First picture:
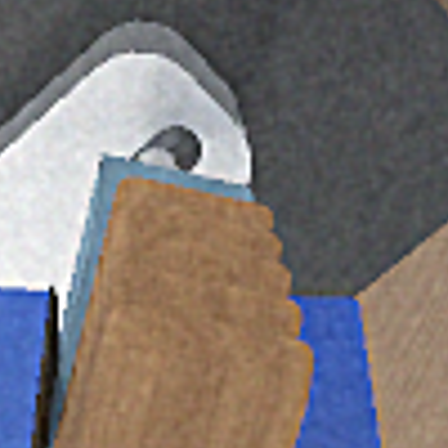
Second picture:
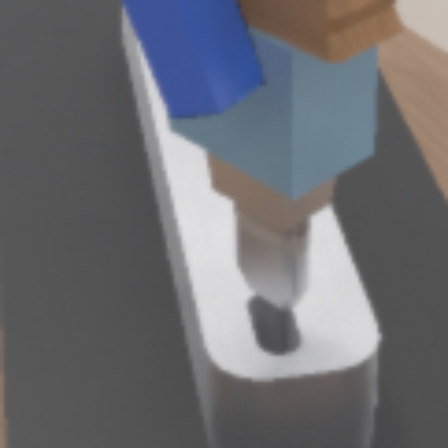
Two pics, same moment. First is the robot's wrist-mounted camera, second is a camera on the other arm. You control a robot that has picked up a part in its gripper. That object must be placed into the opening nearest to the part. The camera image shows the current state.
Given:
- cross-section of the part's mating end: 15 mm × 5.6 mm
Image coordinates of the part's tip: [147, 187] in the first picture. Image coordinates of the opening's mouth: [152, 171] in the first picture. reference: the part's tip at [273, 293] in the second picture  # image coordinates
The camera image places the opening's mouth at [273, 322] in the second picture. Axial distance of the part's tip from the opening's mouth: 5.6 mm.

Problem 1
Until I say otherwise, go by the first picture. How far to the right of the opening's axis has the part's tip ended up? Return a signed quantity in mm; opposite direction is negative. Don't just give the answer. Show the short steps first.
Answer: Leading end at [147, 187], opening at [152, 171]
Gap along the axis ≈ 5.6 mm
Pushed straight in, it lands at [147, 175]
Its miss has a component of 5.1 px left
Scale that way ≈ 6.66 px/mm
Offset = 5.1 / 6.66 = 0.8 mm
So: -0.8
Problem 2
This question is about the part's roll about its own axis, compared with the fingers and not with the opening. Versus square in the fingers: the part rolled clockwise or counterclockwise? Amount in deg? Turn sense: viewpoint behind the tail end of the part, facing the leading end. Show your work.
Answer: Across its leading end, its midline runs from [134, 184] to [160, 190]
Square in the fingers, that would run from [133, 187] to [161, 188]
So it's rolled about 12° clockwise
So: 12° clockwise
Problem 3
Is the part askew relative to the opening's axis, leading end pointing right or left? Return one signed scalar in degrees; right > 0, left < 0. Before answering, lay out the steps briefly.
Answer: Leading end at [147, 187]
50 mm back along its center line: [148, 354]
If it were straight, that would be at [143, 349]
The difference has a component of 5.3 px right
At about 9.67 px/mm, that's 5.3 / 9.67 = 0.5 mm
Its tail end leans asin(0.5 / 50) = 1° that way, so its leading end points left
So: -1
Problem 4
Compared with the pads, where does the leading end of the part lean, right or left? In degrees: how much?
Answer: 1° left
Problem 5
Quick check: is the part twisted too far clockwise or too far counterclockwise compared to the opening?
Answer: counterclockwise
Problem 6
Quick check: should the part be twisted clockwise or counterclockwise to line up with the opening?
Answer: clockwise
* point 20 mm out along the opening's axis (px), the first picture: [152, 219]
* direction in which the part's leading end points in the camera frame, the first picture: [0.01, -0.26, 0.96]
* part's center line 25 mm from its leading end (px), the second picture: [270, 171]
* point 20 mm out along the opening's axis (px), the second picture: [274, 228]
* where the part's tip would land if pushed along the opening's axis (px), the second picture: [272, 318]
